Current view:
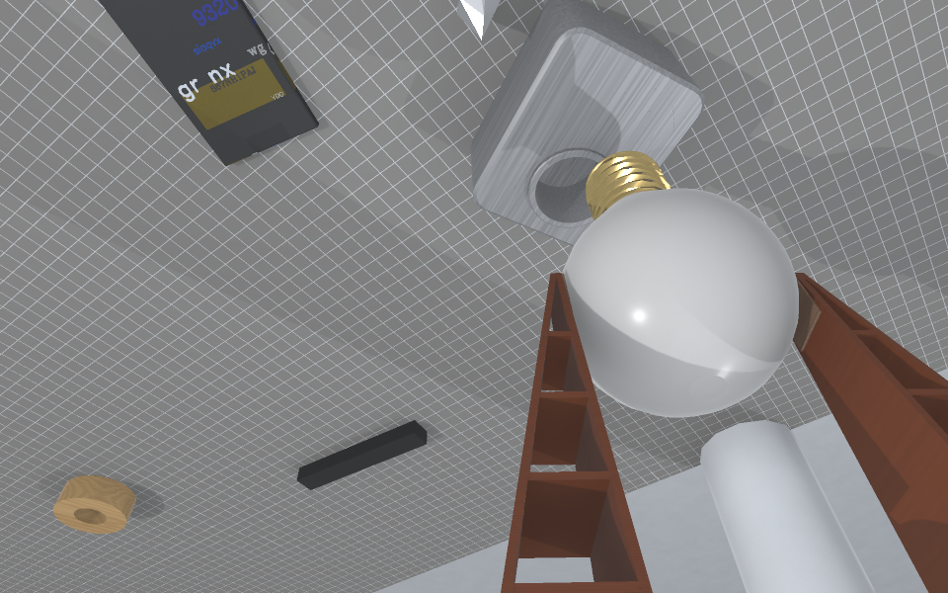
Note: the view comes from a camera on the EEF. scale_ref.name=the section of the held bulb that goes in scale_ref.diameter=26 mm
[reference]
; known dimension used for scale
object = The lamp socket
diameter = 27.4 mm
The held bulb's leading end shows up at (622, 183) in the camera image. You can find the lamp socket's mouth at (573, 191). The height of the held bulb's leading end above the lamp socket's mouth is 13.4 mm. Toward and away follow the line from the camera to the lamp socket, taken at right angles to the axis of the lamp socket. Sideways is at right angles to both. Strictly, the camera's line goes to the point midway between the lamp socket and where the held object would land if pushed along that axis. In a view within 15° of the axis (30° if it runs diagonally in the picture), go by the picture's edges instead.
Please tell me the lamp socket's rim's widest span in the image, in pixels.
77
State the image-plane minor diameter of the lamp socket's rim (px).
64
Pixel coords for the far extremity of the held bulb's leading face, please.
(630, 211)
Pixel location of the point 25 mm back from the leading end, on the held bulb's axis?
(640, 226)
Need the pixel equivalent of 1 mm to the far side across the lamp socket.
2.4
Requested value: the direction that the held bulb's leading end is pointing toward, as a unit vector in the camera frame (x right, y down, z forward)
[-0.03, -0.65, 0.76]
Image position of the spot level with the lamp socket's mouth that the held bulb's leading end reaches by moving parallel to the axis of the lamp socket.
(614, 164)
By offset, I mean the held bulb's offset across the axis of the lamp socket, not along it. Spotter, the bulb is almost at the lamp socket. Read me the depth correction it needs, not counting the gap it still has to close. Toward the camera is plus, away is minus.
-4.6 mm
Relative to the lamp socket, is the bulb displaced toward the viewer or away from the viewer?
Toward the viewer
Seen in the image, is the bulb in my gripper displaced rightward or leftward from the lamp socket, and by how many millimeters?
Rightward, 16.5 mm
